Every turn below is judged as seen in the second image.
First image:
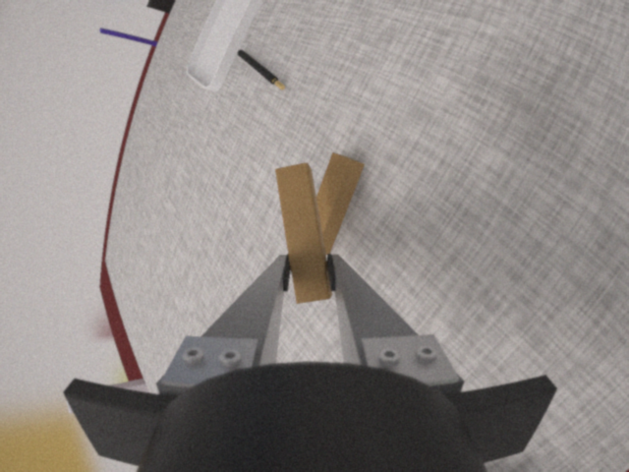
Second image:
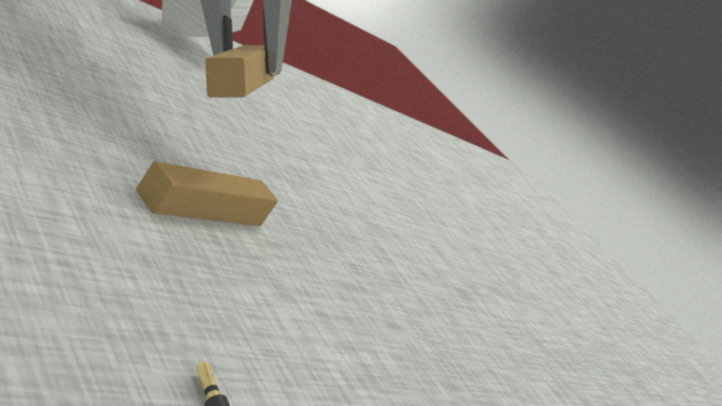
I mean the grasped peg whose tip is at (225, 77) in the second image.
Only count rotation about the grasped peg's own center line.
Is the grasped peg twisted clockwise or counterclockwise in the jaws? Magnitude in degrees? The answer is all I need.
8 deg clockwise

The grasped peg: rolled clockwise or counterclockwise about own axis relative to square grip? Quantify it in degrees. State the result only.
8 deg clockwise
